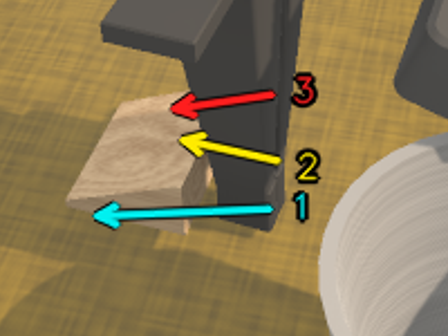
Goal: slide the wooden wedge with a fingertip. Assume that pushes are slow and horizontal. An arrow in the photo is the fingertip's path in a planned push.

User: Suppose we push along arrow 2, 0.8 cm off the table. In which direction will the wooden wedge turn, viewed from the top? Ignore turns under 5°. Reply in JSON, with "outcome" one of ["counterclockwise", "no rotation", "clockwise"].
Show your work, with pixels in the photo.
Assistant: The push goes from (277, 160) to (184, 140).
In the photo, it goes mostly left.
The center of mass is at (164, 155).
The push's line passes above the center of mass.
Pushing left, above the center of mass, turns it counterclockwise.
Answer: {"outcome": "counterclockwise"}
